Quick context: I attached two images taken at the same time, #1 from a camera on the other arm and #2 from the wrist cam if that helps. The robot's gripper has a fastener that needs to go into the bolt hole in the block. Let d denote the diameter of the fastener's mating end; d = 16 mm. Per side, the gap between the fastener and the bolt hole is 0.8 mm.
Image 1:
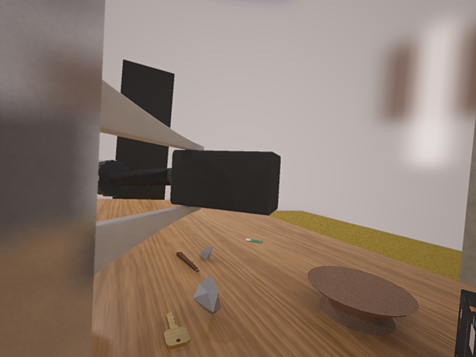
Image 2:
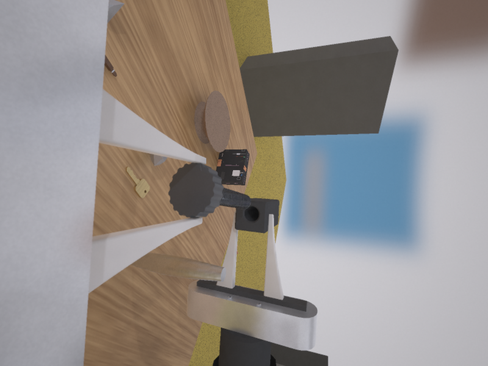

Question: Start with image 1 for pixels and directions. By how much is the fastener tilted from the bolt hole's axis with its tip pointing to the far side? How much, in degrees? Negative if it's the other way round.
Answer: -8
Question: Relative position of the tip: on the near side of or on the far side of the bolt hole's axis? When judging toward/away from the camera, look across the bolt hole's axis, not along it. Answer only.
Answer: far side
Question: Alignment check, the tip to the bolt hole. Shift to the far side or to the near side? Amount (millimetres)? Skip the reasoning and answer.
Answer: 14.7 mm to the near side
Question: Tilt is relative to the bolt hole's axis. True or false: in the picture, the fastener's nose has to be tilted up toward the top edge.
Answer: False
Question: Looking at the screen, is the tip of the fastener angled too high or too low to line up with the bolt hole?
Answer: Too high
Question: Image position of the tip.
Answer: [174, 176]
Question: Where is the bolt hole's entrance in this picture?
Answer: [185, 175]
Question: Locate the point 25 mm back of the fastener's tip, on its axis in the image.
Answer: [154, 177]
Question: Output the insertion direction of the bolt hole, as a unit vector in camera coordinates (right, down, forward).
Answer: [0.94, 0.06, -0.34]
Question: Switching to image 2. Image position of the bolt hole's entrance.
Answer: [251, 214]
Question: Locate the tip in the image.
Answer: [244, 201]
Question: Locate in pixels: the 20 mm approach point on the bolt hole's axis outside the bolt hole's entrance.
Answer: [245, 215]
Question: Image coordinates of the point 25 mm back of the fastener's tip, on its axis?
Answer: [234, 199]
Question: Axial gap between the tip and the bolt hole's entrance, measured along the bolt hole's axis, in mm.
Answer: 20.5 mm
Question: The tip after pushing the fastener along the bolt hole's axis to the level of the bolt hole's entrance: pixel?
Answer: [250, 201]
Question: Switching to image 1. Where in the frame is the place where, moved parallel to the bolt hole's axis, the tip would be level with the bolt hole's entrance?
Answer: [195, 178]
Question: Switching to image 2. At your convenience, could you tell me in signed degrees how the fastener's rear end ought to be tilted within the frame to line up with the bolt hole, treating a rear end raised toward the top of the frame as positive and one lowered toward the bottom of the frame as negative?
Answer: -8°
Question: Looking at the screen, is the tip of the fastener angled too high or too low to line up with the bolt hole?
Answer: Too low
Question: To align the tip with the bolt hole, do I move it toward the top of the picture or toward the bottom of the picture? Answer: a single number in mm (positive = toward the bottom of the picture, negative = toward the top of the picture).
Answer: 14.5
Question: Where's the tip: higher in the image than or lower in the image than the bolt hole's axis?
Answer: higher
